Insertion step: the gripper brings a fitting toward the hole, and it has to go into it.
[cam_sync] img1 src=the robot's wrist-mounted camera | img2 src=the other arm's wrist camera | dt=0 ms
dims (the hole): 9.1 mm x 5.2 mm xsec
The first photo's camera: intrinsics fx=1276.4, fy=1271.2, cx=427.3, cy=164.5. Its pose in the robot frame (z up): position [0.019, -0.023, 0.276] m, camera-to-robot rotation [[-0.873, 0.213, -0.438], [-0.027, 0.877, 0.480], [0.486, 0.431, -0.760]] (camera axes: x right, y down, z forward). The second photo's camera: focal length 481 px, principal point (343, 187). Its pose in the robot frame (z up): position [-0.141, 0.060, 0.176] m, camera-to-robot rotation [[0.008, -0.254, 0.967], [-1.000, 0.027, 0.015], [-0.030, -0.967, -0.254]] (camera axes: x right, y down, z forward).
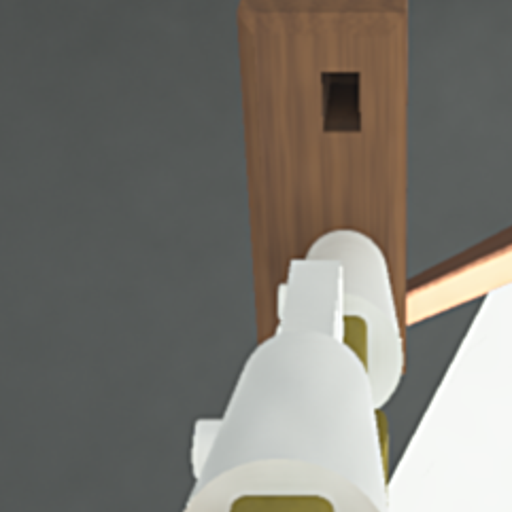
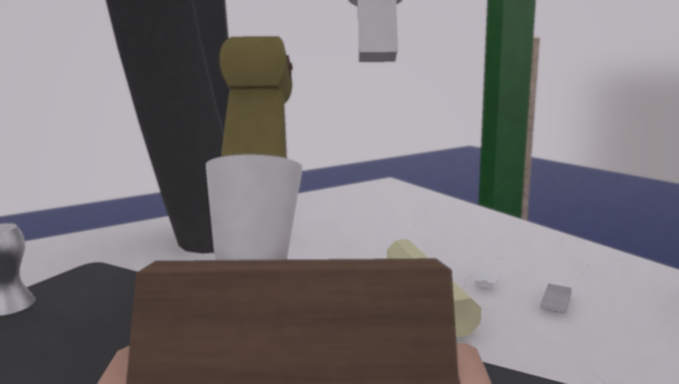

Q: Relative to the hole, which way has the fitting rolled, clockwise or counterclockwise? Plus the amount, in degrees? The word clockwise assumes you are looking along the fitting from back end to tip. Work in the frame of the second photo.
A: 0°
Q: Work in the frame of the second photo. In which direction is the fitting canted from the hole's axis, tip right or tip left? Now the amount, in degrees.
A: 0°
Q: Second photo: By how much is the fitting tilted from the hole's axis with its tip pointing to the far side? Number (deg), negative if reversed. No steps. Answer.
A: 0
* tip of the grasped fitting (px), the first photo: (317, 294)
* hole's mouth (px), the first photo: (341, 102)
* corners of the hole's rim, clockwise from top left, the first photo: (320, 72), (360, 72), (360, 132), (322, 132)
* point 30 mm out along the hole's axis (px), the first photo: (327, 213)
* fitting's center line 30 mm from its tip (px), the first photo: (293, 497)
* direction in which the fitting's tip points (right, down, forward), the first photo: [-0.01, -0.47, 0.88]
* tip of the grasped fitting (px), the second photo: (377, 57)
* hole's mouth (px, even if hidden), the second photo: (383, 261)
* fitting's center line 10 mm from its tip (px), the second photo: (376, 18)
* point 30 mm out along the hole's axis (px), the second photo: (379, 125)
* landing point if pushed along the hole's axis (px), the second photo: (383, 261)
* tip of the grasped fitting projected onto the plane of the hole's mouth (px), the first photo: (341, 102)
